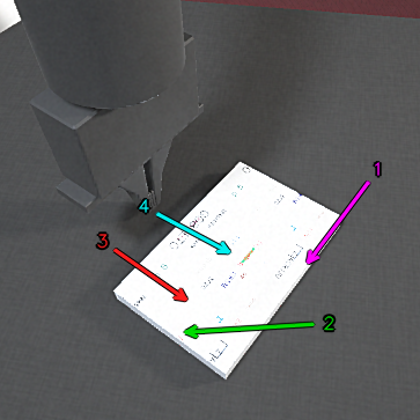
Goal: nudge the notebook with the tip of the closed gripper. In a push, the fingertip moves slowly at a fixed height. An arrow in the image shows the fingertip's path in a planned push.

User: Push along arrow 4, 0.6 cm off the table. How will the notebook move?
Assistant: It slides along with almost no turn.
